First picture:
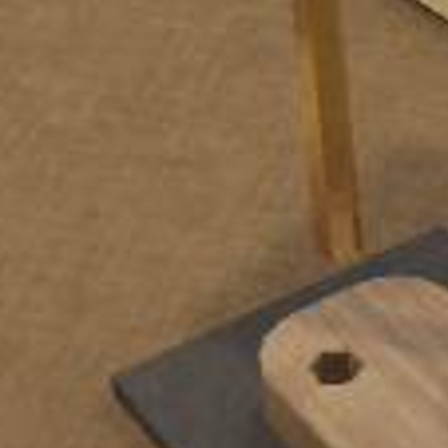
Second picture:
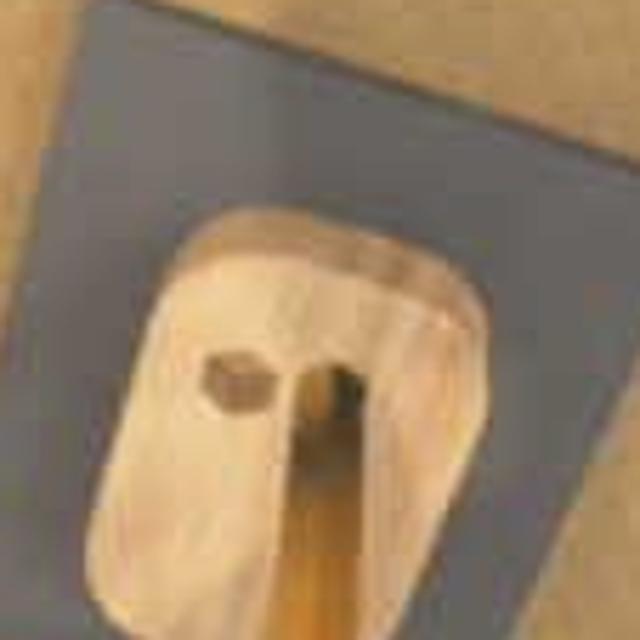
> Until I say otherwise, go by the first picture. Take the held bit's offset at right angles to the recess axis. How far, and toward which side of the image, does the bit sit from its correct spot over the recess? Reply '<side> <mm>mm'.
right 1.8mm

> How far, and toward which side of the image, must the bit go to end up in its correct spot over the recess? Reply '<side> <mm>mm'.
left 1.8mm

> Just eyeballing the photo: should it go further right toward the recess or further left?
It should go further left.

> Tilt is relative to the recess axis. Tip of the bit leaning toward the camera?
Yes

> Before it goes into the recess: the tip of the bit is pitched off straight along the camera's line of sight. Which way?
Toward the lens

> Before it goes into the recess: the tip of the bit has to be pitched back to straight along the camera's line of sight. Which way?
Away from the lens

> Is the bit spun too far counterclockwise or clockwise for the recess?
Counterclockwise

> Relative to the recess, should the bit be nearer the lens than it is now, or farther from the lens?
Nearer

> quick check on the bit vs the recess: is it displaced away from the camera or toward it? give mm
away from the camera, 12.2 mm
